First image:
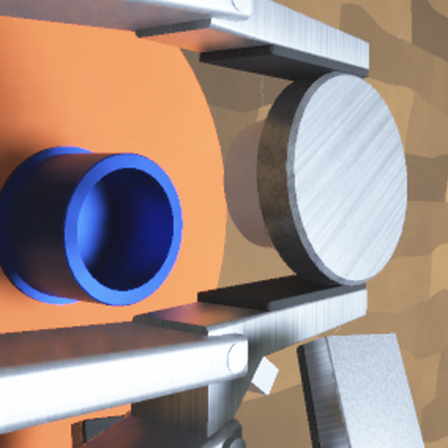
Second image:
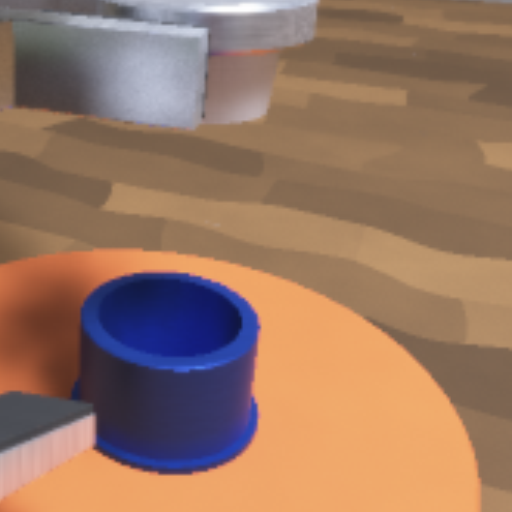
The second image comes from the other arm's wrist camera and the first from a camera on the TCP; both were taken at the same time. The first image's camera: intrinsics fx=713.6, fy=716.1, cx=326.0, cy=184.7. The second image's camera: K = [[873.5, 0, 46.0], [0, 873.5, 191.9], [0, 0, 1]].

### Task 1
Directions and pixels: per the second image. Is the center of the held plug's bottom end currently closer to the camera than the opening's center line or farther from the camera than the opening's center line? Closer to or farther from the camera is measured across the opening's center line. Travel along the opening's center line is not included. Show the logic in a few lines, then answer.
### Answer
The second image: leading end at [199, 105], opening at [169, 314]
The first image: leading end at [267, 184], opening at [128, 229]
Let g be the gap along the axis, d the offset away from the second image's camera, and s the offset to the right in the second image
s ≈ 3.2 mm
In the second image it looks 44.4 mm out along the axis: 0.84 g + 0.54 d - 0.01 s = 44.4
In the first image it looks -12.2 mm across the axis (down is positive): -0.94 d - 0.35 s = -12.2
Solving: g = 45.3 mm, d = 11.8 mm
Answer: farther
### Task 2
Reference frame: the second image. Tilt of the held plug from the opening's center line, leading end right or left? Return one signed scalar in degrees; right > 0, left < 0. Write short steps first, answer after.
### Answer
Leading end at [199, 105]
20 mm back along its center line: [204, 10]
If it were straight, that would be at [206, 12]
The difference has a component of 1.5 px left
At about 4.98 px/mm, that's 1.5 / 4.98 = 0.3 mm
Its tail end leans asin(0.3 / 20) = 1° that way, so its leading end points right
Answer: 1
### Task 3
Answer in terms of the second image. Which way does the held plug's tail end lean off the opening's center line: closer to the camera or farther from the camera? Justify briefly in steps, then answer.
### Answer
If it were straight, the held plug would be seen about 71° from end-on
It's seen about 76° from end-on
Its tail end leans 76 - 71 = 5° farther from the camera, so its leading end points closer to the camera
Answer: farther
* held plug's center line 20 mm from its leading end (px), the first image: [340, 178]
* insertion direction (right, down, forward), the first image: [-0.83, -0.01, 0.55]
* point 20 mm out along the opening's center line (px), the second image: [174, 235]
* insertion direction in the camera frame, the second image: [0.00, 0.91, 0.42]
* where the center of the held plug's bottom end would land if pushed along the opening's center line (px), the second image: [185, 289]
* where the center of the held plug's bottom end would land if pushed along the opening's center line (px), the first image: [129, 181]
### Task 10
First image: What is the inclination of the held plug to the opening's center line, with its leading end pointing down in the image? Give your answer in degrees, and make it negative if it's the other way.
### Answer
4
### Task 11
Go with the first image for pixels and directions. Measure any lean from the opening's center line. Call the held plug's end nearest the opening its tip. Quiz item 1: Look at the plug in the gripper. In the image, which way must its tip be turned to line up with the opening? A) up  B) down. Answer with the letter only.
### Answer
A
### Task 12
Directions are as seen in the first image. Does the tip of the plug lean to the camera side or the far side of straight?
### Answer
It leans to the far side, by 2°.
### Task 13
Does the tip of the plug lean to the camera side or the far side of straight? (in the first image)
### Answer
It leans to the far side, by 2°.
